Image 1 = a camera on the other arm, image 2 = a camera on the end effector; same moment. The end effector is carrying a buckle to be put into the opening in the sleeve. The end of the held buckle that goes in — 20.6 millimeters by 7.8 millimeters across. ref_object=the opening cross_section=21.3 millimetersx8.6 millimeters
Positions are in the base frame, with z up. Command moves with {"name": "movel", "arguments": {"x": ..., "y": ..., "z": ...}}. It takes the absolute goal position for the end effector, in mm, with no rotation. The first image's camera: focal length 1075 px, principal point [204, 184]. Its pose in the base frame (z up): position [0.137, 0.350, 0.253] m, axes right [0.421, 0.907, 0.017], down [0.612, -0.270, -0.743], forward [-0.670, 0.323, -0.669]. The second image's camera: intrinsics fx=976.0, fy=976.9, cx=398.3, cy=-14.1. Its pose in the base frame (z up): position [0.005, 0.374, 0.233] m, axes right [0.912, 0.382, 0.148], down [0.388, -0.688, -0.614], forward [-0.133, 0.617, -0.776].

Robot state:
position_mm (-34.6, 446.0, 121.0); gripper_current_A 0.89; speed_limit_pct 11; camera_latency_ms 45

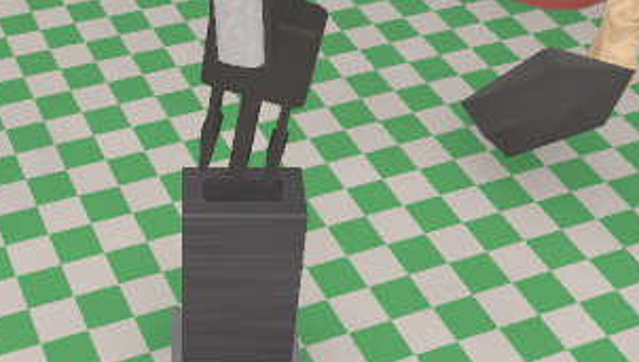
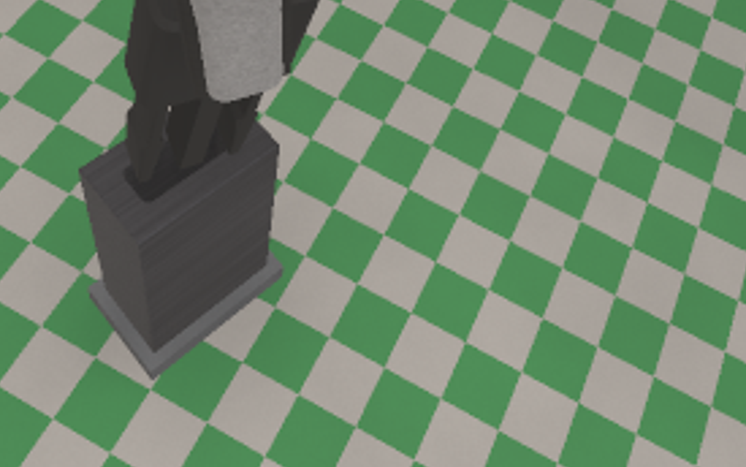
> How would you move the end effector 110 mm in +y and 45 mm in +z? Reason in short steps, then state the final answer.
Now at (-34.6, 446.0, 121.0)
Move by (0.0, 110.0, 45.0)
x: -34.6 + 0.0 = -34.6
y: 446.0 + 110.0 = 556.0
z: 121.0 + 45.0 = 166.0
Final answer: {"name": "movel", "arguments": {"x": -34.6, "y": 556.0, "z": 166.0}}
